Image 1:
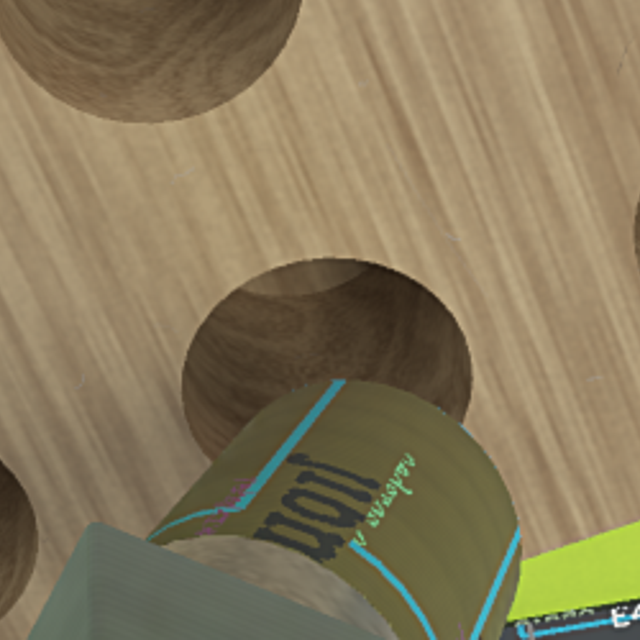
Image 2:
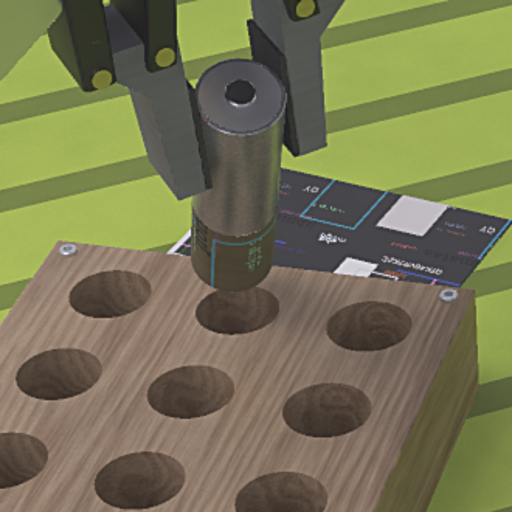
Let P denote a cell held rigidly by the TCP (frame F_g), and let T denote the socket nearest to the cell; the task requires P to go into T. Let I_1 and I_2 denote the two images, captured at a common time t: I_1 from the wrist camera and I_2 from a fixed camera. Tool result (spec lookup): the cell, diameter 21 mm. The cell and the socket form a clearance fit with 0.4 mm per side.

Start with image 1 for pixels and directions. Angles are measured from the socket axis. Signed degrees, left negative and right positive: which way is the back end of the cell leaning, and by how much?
-18°

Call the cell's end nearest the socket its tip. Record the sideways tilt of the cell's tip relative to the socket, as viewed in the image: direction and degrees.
Right, 18°

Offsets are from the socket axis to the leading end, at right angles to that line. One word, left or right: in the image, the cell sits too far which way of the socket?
right

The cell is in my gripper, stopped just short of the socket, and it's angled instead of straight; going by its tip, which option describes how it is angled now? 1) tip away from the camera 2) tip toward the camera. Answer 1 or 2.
1

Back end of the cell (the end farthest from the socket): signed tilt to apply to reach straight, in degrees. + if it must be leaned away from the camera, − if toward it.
19°

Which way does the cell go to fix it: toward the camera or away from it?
Toward the camera, 1.4 mm.

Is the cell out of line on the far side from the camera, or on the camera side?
On the far side from the camera, 1.4 mm.
